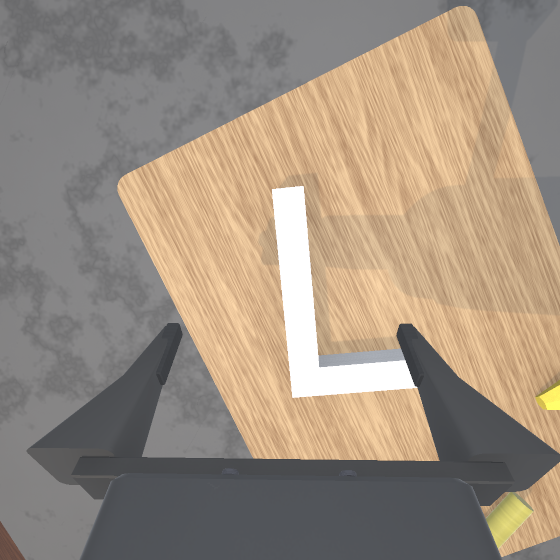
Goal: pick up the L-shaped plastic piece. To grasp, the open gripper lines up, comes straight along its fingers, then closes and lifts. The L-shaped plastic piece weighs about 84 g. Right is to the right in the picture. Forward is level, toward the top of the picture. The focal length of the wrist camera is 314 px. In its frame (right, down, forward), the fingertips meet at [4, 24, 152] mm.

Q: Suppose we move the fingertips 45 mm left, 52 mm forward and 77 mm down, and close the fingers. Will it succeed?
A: No

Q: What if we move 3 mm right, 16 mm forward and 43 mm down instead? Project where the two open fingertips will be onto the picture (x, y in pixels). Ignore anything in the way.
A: [208, 284] and [378, 283]

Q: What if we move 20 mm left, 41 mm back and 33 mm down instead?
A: [170, 378] and [341, 379]

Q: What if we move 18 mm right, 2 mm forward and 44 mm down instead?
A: [233, 306] and [402, 306]

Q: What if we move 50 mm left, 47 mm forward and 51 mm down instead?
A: [127, 233] and [292, 232]

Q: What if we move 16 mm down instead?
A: [191, 320] and [386, 320]

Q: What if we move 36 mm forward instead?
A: [178, 255] and [401, 254]
